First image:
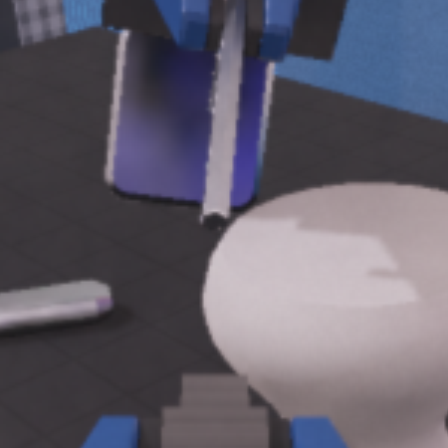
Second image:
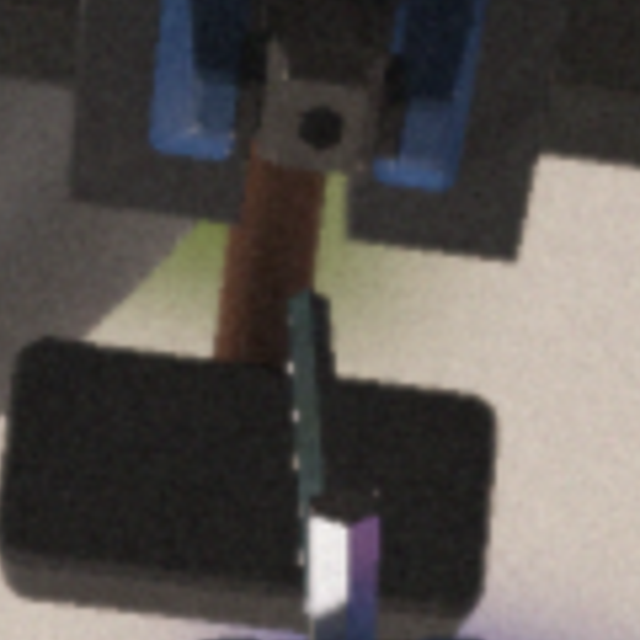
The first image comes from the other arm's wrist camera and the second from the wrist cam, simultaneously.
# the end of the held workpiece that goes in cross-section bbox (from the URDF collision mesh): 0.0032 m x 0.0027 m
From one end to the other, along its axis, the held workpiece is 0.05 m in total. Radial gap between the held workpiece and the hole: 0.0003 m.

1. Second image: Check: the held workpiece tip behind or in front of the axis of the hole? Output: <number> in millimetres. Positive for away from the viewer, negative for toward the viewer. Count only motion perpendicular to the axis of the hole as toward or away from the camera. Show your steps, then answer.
The second image: tip at (309, 308), hole at (321, 128)
The first image: tip at (214, 221), hole at (215, 402)
Let g be the gap along the axis, d the offset away from the second image's camera, and s the offset to the right in the second image
s ≈ -0.7 mm
In the second image it looks 11.5 mm out along the axis: 0.26 g + 0.97 d + 0.01 s = 11.5
In the first image it looks 19.7 mm out along the axis: 0.63 g + 0.77 d - 0.1 s = 19.7
Solving: g = 24.8 mm, d = 5.2 mm
Answer: 5.2

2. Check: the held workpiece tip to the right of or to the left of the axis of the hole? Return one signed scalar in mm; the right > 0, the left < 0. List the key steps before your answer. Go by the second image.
Tip at (309, 308), hole at (321, 128)
Gap along the axis ≈ 24.6 mm
Pushed straight in, it lands at (311, 196)
Its miss has a component of 8.8 px to the left
Scale that way ≈ 13.04 px/mm
Offset = 8.8 / 13.04 = 0.7 mm
Answer: -0.7

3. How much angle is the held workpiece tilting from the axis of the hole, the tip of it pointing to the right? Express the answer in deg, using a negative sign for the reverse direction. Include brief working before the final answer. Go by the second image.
Tip at (309, 308)
30 mm back along its center line: (328, 573)
If it were straight, that would be at (305, 505)
The difference has a component of 24.2 px to the right
At about 18.5 px/mm, that's 24.2 / 18.5 = 1.3 mm
Its rear end leans asin(1.3 / 30) = 2° that way, so its tip points to the left
Answer: -2

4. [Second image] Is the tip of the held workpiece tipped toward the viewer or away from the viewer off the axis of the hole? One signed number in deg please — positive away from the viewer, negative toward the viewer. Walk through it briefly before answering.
If it were straight, the held workpiece would be seen about 20° from end-on
It's seen about 28° from end-on
Its rear end leans 28 - 20 = 8° away from the viewer, so its tip points toward the viewer
Answer: -8
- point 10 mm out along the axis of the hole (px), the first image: (215, 340)
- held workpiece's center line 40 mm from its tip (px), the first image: (233, 33)
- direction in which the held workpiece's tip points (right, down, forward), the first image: [-0.06, 0.76, -0.64]
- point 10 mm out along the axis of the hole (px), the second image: (320, 166)
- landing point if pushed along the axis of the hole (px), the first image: (214, 357)
